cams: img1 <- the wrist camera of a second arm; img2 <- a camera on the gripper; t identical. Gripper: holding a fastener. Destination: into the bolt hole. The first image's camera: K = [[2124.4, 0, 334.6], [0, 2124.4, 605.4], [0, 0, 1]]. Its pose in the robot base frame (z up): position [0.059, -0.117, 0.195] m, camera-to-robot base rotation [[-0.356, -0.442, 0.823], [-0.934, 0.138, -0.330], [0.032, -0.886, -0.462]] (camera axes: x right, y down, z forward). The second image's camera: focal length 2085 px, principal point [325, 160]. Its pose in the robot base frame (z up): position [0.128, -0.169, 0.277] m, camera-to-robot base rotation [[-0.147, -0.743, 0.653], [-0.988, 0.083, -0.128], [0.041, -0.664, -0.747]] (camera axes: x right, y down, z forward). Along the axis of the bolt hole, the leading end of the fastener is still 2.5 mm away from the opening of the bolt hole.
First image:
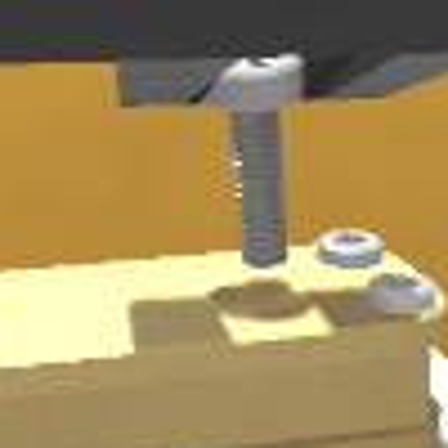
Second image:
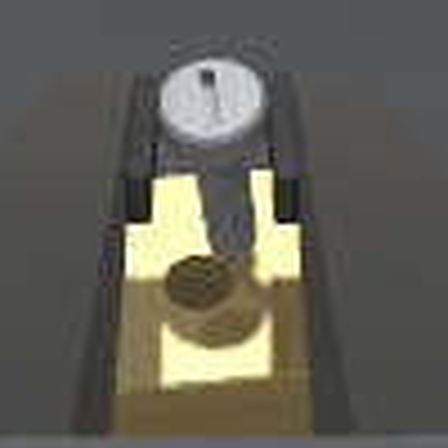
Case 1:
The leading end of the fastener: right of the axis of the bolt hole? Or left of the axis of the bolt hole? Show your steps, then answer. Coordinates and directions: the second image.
Tip at [232, 237], bolt hole at [198, 282]
Gap along the axis ≈ 2.5 mm
Pushed straight in, it lands at [232, 254]
Its miss has a component of 33.4 px right
Scale that way ≈ 10.72 px/mm
Offset = 33.4 / 10.72 = 3.1 mm
Answer: Right
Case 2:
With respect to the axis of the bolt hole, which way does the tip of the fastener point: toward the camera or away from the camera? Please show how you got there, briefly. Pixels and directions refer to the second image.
If it were straight, the fastener would be seen about 40° from end-on
It's seen about 36° from end-on
Its top leans 40 - 36 = 4° toward the camera, so its tip points away from the camera
Answer: Away
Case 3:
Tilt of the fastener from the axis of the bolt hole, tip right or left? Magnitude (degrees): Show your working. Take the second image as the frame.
Tip at [232, 237]
20 mm back along its center line: [211, 101]
If it were straight, that would be at [234, 89]
The difference has a component of 23.3 px left
At about 11.68 px/mm, that's 23.3 / 11.68 = 2.0 mm
Its top leans asin(2.0 / 20) = 6° that way, so its tip points right
Answer: Right, 6°
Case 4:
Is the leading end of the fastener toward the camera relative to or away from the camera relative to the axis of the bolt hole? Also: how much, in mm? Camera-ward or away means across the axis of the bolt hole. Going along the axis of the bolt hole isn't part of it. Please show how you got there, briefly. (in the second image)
The second image: tip at [232, 237], bolt hole at [198, 282]
The first image: tip at [265, 259], bolt hole at [241, 295]
Let g be the gap along the axis, d the offset away from the second image's camera, and s the offset to the right in the second image
s ≈ 3.1 mm
In the second image it looks 4.1 mm out along the axis: 0.62 g + 0.78 d - 0.01 s = 4.1
In the first image it looks 3.6 mm out along the axis: 0.94 g + 0.32 d + 0.07 s = 3.6
Solving: g = 2.5 mm, d = 3.3 mm
Answer: Away, 3.3 mm
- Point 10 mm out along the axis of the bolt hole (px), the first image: [242, 196]
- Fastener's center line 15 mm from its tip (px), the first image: [254, 113]
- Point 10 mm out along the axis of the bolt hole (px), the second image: [198, 212]
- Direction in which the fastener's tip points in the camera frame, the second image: [0.06, 0.61, 0.79]
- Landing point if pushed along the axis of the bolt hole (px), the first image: [264, 283]
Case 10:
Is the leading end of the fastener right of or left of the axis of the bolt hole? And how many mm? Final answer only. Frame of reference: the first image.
Right, 2.3 mm
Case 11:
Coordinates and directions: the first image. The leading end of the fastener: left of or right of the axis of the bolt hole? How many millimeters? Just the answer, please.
Right, 2.3 mm
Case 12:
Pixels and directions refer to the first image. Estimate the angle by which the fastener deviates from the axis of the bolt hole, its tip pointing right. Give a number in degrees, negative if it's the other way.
+5
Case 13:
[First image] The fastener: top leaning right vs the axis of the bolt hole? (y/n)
No
